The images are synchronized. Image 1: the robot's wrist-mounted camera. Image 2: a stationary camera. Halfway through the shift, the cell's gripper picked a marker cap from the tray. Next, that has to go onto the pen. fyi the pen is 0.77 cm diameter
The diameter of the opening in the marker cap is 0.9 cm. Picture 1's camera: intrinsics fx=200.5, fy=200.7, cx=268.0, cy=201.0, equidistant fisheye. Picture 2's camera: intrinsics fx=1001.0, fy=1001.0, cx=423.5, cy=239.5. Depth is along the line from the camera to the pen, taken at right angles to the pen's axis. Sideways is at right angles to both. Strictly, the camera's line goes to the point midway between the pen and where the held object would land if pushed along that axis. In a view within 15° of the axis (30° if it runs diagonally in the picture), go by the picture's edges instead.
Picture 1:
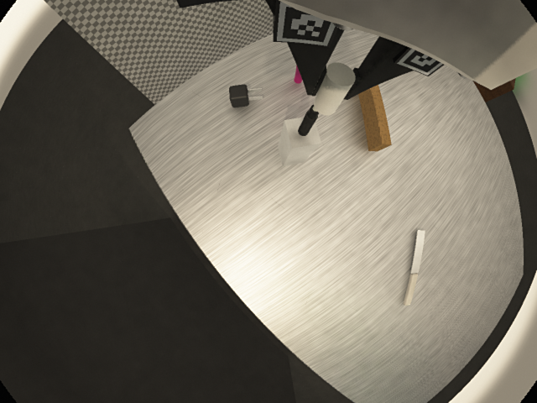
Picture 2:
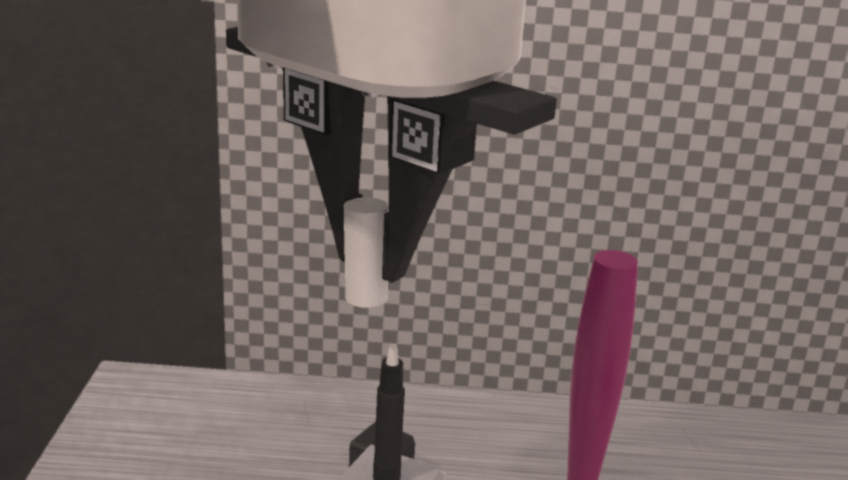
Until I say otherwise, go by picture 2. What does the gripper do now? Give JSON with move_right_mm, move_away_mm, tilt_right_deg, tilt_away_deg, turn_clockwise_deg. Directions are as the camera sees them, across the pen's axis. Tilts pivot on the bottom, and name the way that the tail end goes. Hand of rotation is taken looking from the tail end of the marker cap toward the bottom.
{"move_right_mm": 8.6, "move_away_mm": 7.2, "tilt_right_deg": 2, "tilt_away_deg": -2, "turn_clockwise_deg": 0}
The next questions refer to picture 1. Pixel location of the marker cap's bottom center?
(325, 105)
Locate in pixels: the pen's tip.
(317, 104)
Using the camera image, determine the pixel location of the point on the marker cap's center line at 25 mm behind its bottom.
(338, 79)
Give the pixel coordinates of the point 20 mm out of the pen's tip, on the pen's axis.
(326, 88)
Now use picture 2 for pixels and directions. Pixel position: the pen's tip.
(393, 345)
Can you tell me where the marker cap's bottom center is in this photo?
(366, 298)
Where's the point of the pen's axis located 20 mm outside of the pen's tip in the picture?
(396, 288)
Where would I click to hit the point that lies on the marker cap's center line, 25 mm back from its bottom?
(366, 219)
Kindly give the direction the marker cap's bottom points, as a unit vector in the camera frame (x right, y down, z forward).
[-0.01, 0.92, 0.39]
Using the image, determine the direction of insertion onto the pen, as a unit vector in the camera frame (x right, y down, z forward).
[-0.06, 0.91, 0.42]
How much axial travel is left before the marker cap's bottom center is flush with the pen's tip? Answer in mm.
20.2 mm
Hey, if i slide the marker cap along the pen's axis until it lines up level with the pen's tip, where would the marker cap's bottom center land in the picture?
(364, 356)
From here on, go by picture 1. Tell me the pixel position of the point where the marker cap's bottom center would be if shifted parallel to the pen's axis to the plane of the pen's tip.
(316, 119)
